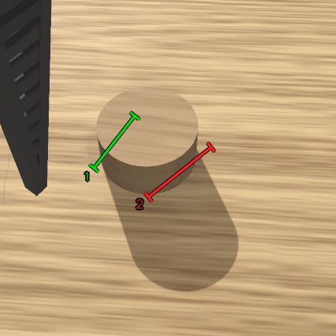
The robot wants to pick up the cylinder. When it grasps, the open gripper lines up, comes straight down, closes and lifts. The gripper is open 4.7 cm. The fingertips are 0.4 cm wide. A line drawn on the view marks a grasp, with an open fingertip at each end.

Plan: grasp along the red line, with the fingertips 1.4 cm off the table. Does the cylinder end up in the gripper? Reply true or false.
false
